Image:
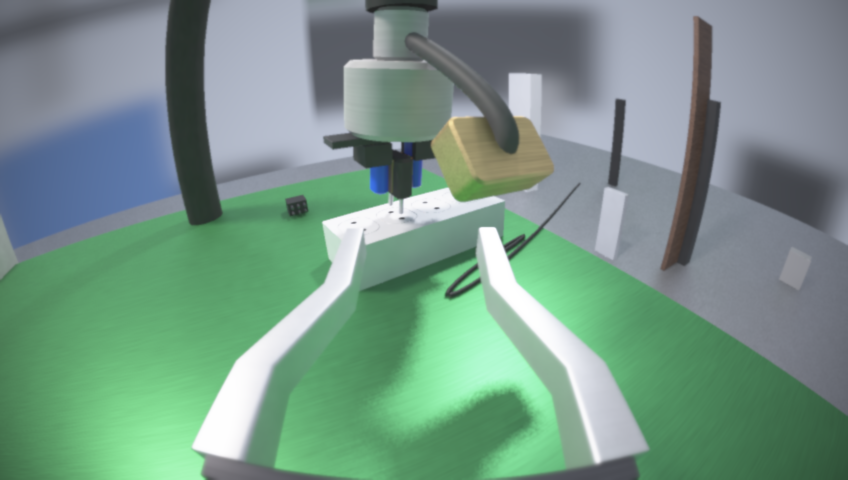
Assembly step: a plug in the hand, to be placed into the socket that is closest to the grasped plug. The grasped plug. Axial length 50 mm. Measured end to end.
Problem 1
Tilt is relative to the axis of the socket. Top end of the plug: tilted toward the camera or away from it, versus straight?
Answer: Toward

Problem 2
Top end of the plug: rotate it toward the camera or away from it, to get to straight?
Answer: Away

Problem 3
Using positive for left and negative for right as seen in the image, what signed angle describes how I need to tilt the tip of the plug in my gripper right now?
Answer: -5°
